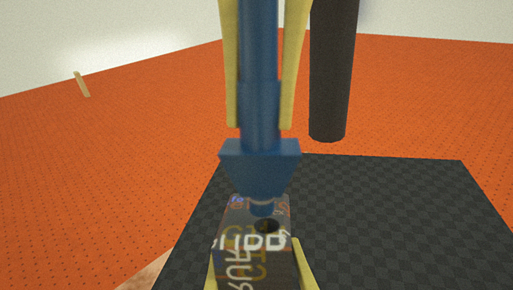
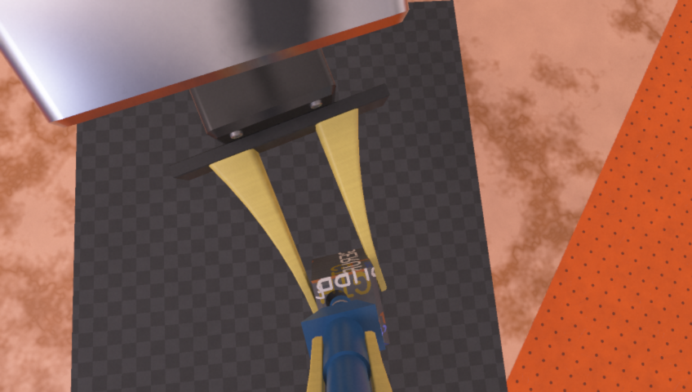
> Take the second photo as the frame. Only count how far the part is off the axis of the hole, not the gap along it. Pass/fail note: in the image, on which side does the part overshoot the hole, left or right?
Right
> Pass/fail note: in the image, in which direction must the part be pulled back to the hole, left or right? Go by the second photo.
Left
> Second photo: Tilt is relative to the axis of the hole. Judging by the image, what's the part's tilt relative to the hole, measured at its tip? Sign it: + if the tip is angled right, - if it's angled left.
2°
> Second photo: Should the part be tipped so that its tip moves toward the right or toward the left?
Its tip should move toward the left.
